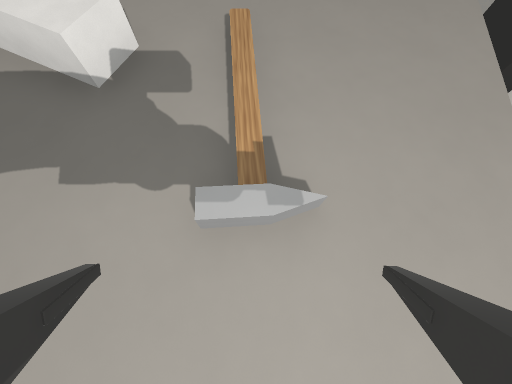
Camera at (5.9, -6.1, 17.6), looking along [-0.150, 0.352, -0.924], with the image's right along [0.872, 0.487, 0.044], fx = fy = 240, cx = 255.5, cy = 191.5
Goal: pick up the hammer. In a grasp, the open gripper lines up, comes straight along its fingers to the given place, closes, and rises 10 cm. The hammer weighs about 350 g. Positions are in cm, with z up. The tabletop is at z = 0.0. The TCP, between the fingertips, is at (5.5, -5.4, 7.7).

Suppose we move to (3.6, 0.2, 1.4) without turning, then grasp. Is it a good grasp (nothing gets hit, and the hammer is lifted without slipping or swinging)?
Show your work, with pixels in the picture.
Open fingertips: (183, 191) and (334, 194)
Their height above the table: 1.4 cm
Way in: clear.
The fingers overlap it by 1.2 cm from their tips.
Width at the pads: 9.0 cm
Once gripped, the pads press on it head-on.
Weight: about 350 g
Center of mass: (248, 187)
The pads can hold that.
Answer: Yes.

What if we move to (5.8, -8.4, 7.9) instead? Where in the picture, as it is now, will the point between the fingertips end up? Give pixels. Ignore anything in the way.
(206, 352)

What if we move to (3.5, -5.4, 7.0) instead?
(203, 246)
